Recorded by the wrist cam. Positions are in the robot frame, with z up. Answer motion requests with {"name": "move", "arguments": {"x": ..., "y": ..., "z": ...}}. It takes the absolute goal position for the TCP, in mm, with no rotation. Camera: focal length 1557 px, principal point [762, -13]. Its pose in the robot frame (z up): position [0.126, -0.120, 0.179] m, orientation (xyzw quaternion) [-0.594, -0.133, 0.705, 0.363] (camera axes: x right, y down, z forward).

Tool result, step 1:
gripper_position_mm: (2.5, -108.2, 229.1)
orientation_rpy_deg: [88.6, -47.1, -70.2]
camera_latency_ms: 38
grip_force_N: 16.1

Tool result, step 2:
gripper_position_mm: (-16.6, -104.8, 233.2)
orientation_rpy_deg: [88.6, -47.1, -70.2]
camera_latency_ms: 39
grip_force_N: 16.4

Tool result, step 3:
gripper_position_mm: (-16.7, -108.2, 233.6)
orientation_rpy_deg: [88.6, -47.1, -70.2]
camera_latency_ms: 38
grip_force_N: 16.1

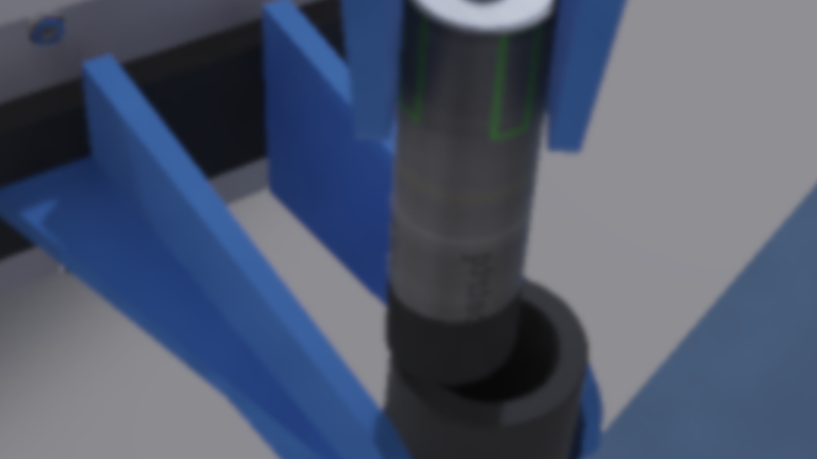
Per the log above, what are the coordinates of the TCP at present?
(-16.7, -108.2, 233.6)
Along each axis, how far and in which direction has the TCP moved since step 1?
(-19.2, 0.0, 4.5)
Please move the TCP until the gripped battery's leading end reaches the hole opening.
{"name": "move", "arguments": {"x": -20.3, "y": -106.2, "z": 230.1}}
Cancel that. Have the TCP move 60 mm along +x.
{"name": "move", "arguments": {"x": 43.3, "y": -108.2, "z": 233.6}}
